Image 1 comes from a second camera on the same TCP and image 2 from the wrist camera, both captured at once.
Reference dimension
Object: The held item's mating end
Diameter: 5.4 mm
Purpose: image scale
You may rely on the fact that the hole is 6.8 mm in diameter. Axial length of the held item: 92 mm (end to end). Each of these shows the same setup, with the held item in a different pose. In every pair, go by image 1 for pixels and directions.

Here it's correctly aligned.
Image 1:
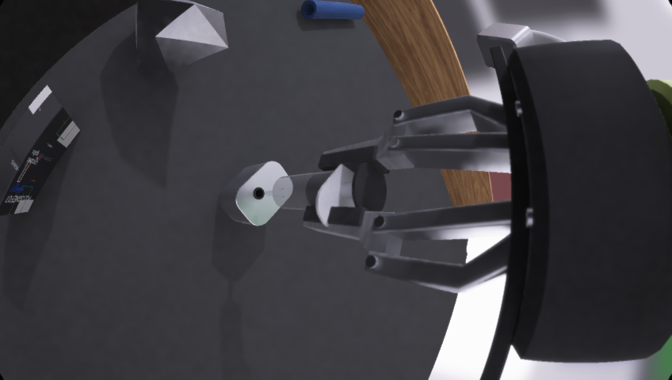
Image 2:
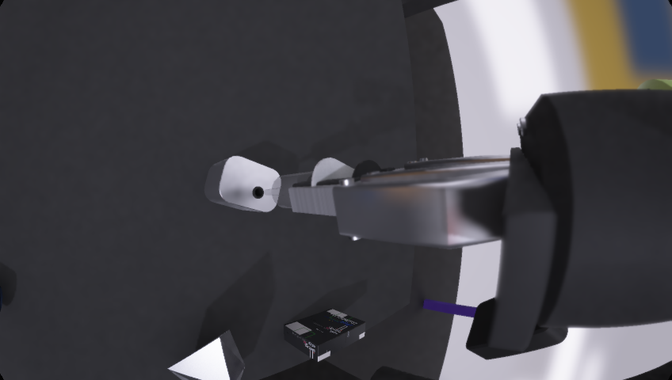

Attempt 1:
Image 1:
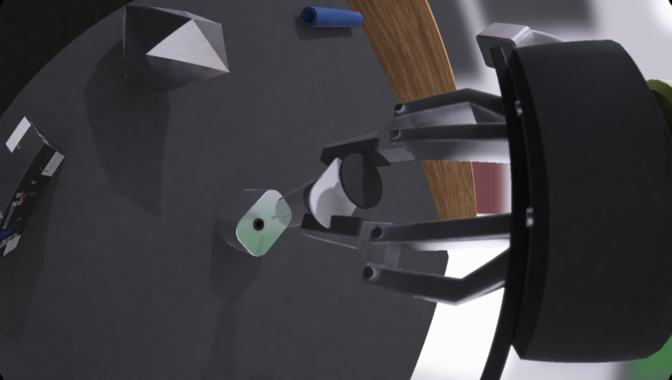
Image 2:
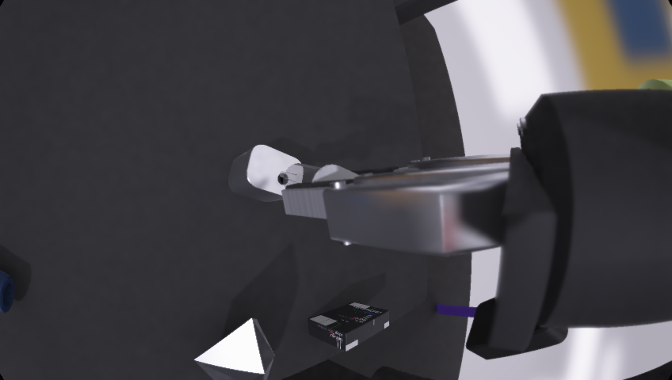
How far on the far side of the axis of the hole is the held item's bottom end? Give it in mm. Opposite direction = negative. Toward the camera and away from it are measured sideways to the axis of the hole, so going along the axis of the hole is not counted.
4.7

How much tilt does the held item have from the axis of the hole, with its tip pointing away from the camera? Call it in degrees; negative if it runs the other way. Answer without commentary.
14

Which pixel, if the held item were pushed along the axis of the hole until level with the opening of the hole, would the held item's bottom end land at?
(266, 216)

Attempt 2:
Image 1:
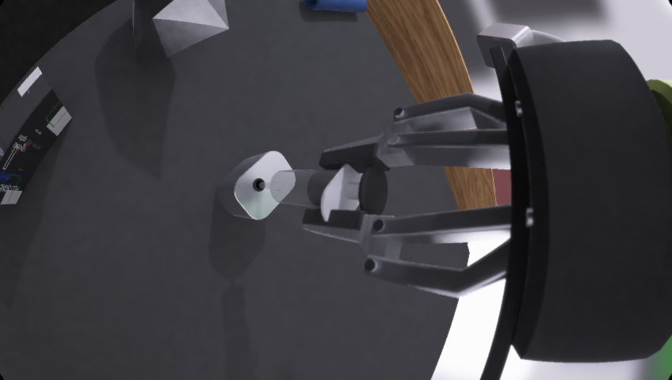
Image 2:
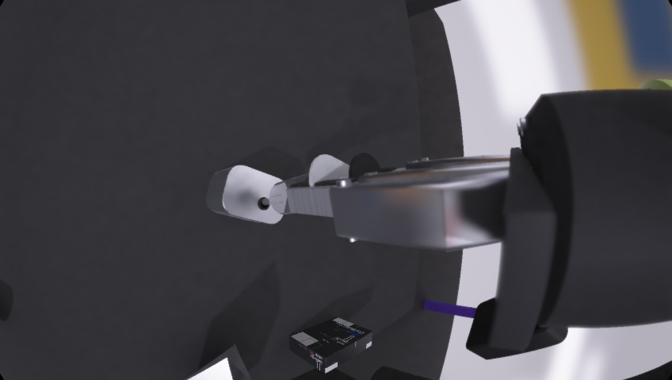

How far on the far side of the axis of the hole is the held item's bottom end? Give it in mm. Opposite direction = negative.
1.3

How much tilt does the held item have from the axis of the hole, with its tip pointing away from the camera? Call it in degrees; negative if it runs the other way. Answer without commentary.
-5

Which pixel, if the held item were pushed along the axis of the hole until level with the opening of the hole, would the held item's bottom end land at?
(261, 185)
